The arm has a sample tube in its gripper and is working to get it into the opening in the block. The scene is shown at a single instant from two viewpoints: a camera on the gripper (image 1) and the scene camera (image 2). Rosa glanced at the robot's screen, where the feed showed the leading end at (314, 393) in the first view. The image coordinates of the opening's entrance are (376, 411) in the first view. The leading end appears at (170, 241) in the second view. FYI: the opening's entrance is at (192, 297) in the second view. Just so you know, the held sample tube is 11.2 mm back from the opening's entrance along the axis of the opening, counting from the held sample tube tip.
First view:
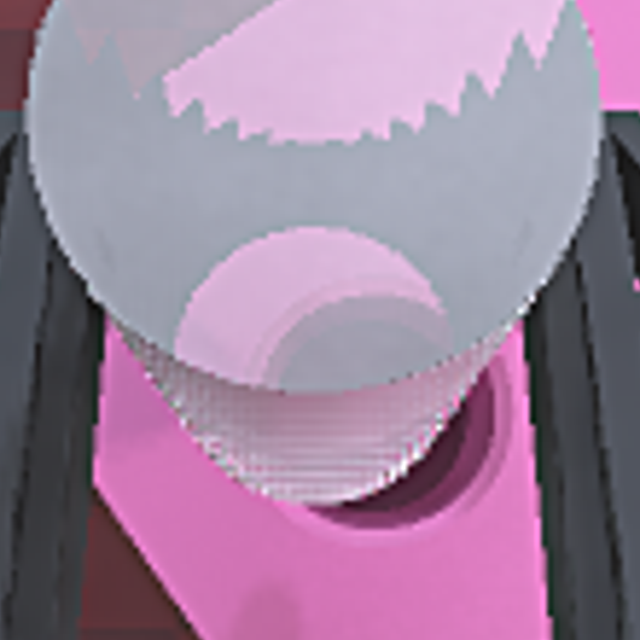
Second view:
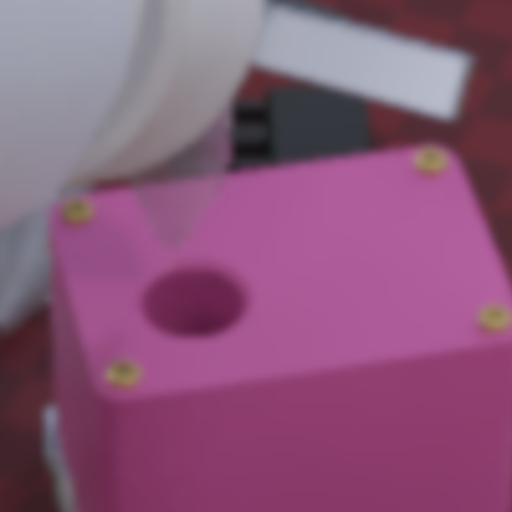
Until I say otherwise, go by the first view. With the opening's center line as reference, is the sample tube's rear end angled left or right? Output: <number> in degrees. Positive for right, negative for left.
1

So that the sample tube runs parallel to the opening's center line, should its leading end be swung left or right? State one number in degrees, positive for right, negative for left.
1

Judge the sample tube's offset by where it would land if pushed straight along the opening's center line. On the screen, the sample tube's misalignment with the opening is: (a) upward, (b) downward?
(a) upward

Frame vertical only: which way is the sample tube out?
Toward the top

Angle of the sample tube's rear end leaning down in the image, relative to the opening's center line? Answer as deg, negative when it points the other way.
-5

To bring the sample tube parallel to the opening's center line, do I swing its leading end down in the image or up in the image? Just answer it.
Up

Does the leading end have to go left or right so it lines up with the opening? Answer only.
Right

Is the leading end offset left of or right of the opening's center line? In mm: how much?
5 mm left
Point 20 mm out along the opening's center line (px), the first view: (381, 408)
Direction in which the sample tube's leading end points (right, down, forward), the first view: [0.00, 0.35, 0.93]
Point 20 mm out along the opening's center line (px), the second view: (192, 216)
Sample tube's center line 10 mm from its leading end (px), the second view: (173, 198)
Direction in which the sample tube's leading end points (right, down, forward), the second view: [-0.05, 0.82, 0.56]
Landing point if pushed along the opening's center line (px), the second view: (171, 286)
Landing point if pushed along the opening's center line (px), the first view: (316, 396)

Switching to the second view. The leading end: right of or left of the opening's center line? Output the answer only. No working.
Left

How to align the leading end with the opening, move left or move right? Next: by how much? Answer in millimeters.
4 mm right

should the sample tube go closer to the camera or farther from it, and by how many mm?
closer to the camera, 3 mm

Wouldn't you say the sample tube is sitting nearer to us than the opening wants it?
No
